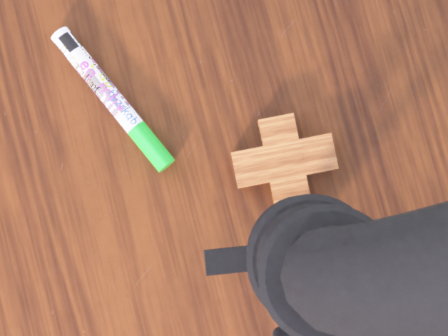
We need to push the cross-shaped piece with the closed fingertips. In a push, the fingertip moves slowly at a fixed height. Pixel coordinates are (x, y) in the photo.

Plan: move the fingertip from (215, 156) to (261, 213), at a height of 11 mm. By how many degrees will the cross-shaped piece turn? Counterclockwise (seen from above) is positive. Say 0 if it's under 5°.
25
